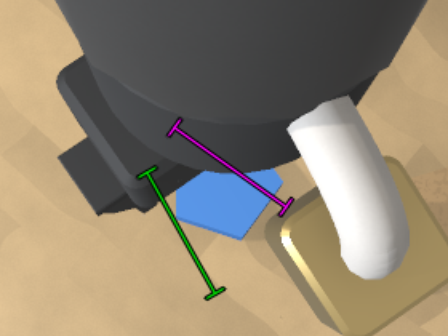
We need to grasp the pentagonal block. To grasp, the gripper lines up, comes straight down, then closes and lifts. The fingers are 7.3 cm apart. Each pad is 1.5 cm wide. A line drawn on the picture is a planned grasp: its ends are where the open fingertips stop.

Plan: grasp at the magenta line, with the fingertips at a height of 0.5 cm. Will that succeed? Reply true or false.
true
